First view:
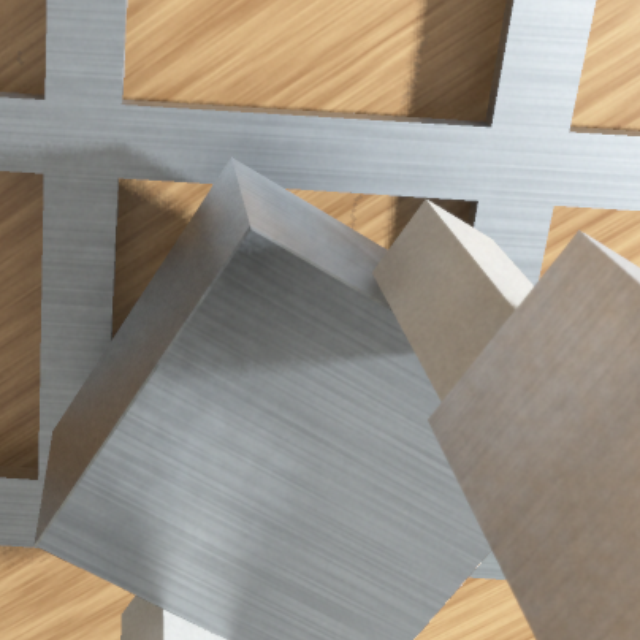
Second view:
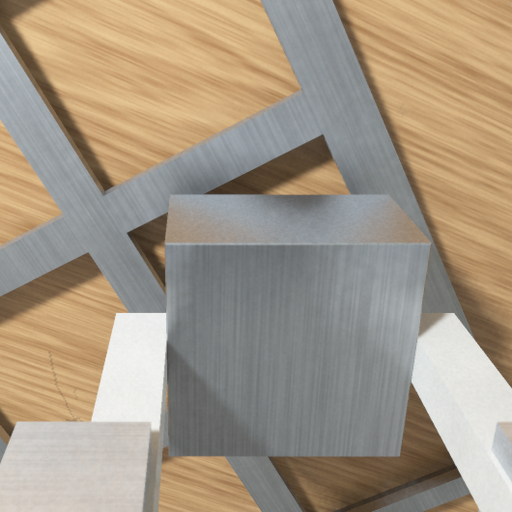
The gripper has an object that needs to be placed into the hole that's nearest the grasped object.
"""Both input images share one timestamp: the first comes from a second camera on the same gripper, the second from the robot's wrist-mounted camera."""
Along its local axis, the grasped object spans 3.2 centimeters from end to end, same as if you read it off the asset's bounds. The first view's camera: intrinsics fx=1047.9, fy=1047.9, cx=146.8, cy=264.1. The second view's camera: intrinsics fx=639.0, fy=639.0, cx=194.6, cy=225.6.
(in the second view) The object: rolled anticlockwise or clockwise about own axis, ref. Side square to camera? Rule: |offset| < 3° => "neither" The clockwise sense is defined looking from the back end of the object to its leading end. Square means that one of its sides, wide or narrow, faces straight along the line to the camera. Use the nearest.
clockwise
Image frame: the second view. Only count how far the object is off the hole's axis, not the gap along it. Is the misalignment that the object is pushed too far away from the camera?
Yes
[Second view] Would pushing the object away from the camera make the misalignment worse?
Yes
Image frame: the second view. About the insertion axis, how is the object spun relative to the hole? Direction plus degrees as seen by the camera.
CW 28°
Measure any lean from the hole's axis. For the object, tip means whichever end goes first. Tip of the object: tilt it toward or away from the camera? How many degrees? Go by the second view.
Toward, 2°
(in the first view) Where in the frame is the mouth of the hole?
(279, 351)
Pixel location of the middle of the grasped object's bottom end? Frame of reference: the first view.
(281, 380)
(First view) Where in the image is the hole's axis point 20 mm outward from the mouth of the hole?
(289, 406)
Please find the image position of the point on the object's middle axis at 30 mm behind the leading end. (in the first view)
(307, 480)
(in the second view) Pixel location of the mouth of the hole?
(269, 271)
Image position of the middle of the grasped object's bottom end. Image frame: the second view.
(274, 292)
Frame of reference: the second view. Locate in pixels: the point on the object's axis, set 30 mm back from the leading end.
(289, 352)
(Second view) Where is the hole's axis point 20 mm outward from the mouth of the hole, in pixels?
(278, 306)
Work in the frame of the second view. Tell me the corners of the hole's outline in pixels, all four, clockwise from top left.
(126, 232), (323, 134), (403, 307), (223, 386)
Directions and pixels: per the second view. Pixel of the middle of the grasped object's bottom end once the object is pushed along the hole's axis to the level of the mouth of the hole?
(269, 272)
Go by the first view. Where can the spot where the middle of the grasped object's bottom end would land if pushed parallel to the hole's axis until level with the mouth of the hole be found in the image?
(276, 350)
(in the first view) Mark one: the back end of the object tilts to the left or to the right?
right
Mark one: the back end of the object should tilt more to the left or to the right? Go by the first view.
left
